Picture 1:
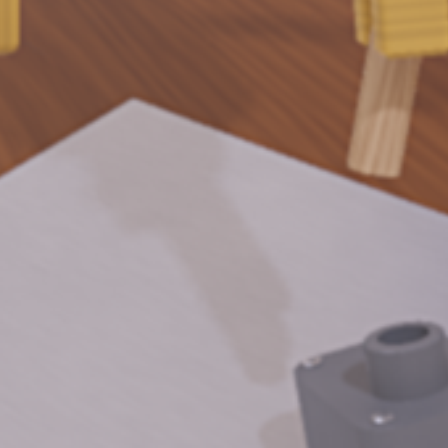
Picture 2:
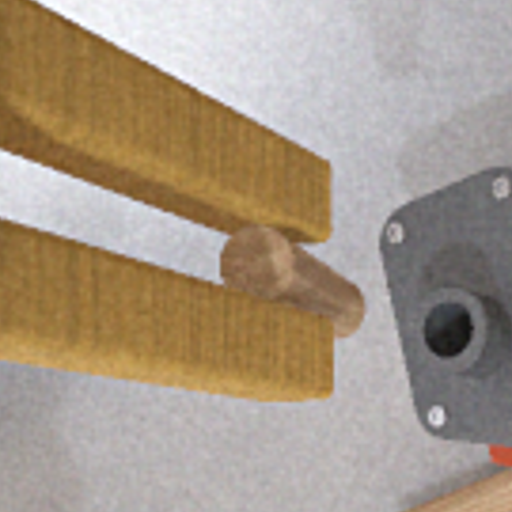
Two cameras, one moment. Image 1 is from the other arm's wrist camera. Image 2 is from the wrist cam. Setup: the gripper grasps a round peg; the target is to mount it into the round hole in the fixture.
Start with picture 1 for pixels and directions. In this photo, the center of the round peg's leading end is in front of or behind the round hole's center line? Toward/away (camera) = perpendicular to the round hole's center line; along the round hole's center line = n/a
in front

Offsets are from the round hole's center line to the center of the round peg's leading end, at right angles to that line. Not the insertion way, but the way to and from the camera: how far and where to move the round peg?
1.6 mm farther from the camera

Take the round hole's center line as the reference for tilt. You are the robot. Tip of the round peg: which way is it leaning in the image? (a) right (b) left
b
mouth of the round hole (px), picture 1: (403, 335)
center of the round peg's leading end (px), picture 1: (373, 169)
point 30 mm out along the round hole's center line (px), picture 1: (382, 200)
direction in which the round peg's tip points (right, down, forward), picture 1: [-0.17, 0.98, 0.06]
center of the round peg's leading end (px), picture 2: (335, 308)
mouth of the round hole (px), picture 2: (448, 329)
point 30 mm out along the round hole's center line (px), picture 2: (363, 305)
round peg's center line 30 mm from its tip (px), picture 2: (279, 277)
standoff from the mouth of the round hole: 37.1 mm
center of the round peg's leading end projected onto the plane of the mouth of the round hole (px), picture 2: (443, 337)
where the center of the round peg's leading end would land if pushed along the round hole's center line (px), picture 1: (399, 338)
